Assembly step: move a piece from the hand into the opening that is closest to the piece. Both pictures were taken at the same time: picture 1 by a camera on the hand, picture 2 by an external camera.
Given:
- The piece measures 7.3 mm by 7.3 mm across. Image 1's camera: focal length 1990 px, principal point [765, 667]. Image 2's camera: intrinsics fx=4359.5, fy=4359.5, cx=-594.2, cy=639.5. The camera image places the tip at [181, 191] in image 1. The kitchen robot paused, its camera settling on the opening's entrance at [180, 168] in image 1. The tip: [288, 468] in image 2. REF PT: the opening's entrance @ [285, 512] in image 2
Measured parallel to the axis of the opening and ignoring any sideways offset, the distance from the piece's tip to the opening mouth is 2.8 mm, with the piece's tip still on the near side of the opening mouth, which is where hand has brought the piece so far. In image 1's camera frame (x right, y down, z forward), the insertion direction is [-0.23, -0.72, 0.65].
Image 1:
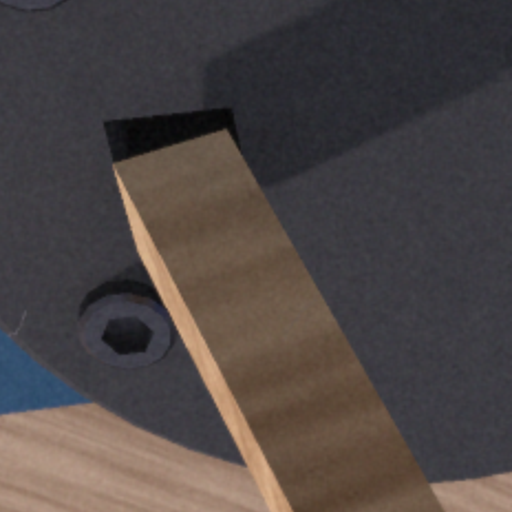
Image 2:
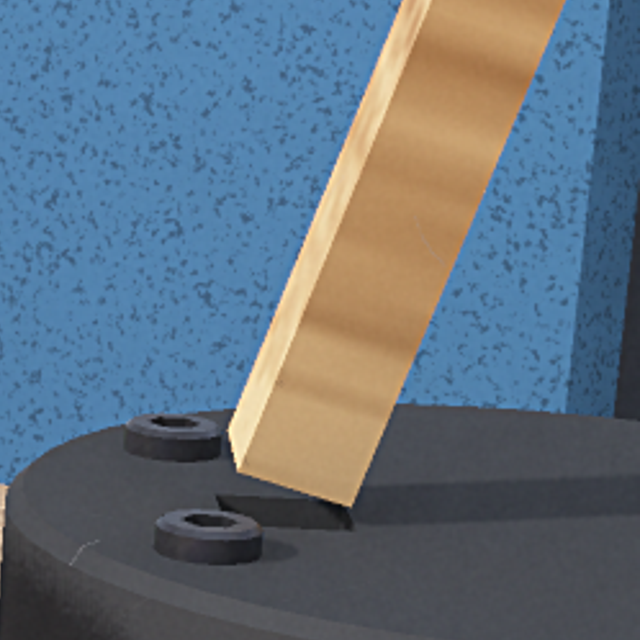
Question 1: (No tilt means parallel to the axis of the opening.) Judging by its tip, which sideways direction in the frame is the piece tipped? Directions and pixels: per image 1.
Left
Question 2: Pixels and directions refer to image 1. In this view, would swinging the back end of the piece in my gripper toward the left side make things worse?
No
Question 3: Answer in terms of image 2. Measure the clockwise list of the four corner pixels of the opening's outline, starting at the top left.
[214, 494], [342, 501], [357, 531], [226, 524]
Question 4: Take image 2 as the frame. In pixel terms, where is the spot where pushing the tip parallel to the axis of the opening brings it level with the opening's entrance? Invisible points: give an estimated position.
[284, 512]
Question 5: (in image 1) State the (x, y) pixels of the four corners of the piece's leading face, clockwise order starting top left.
[112, 163], [226, 129], [246, 217], [138, 251]
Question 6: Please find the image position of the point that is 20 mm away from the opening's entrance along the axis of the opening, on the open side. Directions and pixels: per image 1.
[194, 364]
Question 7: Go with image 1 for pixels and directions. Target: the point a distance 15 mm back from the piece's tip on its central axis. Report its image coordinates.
[266, 348]
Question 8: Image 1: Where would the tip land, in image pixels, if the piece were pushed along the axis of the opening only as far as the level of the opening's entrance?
[179, 166]
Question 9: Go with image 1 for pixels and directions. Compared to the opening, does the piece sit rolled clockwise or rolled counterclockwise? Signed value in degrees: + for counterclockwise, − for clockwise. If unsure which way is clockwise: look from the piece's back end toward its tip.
1.4
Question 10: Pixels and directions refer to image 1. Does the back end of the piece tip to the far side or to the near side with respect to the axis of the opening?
Far side
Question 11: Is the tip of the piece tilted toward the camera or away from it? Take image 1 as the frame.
toward
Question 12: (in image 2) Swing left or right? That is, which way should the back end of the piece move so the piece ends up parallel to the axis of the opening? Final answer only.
Left
